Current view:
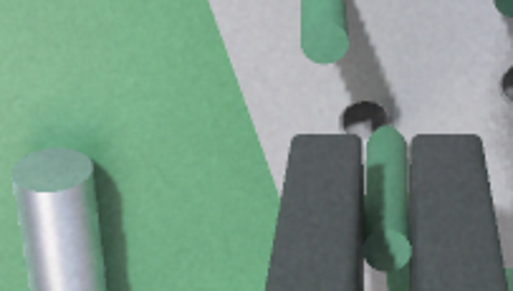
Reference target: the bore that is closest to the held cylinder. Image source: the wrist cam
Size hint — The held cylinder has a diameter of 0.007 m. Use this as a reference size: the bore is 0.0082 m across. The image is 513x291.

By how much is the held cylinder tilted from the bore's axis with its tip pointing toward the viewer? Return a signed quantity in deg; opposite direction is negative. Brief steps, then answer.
If it were straight, the held cylinder would be seen about 33° from end-on
It's seen about 24° from end-on
Its tail end leans 33 - 24 = 9° toward the viewer, so its tip points away from the viewer
Answer: -9

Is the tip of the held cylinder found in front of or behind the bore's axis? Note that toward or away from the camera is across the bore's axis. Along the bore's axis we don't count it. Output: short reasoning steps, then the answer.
Tip at (386, 137), bore at (365, 123)
Gap along the axis ≈ 2.7 mm
Pushed straight in, it lands at (385, 129)
Its miss has a component of 8.0 px away from the viewer
Scale that way ≈ 4.8 px/mm
Offset = 8.0 / 4.8 = 1.7 mm
Answer: Behind

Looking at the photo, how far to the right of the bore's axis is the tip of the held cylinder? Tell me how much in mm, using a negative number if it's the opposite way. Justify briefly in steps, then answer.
Tip at (386, 137), bore at (365, 123)
Gap along the axis ≈ 2.7 mm
Pushed straight in, it lands at (385, 129)
Its miss has a component of 19.9 px to the right
Scale that way ≈ 5.66 px/mm
Offset = 19.9 / 5.66 = 3.5 mm
Answer: 3.5

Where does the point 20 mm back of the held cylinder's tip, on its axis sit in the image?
(386, 188)

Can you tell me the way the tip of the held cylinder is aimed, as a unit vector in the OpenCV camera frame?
[0.00, -0.45, 0.89]
